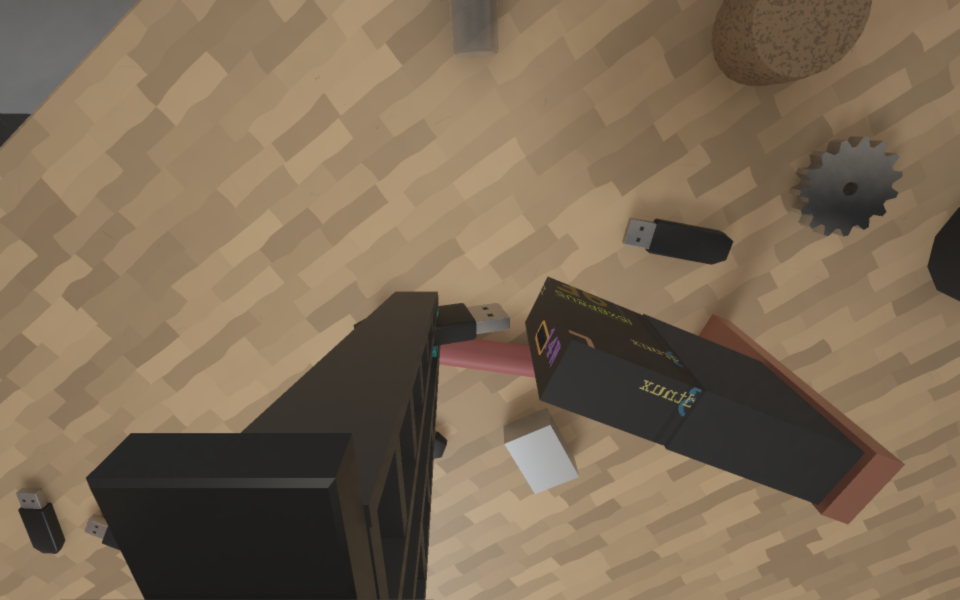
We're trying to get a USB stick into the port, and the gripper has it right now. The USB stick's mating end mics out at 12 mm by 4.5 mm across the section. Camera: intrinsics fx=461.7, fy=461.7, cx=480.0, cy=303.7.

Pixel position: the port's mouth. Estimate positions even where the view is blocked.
(541, 337)
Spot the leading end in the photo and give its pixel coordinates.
(503, 315)
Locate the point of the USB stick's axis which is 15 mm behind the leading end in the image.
(461, 321)
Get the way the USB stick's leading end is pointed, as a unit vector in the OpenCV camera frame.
[0.95, -0.13, 0.28]
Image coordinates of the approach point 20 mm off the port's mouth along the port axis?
(486, 315)
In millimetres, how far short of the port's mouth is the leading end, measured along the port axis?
13.7 mm
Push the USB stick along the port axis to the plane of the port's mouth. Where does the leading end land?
(540, 329)
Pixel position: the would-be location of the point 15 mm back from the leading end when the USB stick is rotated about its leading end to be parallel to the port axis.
(462, 299)
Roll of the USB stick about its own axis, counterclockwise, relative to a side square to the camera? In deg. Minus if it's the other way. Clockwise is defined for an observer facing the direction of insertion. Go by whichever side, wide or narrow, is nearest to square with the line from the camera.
-28
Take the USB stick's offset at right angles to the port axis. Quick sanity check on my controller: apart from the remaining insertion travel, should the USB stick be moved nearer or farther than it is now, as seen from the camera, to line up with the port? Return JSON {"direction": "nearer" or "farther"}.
{"direction": "nearer"}
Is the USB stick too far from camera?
Yes
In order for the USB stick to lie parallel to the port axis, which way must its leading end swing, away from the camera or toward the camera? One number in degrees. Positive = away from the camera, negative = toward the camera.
-11
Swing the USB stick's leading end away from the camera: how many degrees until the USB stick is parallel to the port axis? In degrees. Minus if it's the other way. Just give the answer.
-11
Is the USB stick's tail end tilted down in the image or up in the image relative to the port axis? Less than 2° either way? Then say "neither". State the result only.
down
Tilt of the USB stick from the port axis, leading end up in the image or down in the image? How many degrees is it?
28° up
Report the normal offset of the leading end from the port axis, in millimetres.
5.3
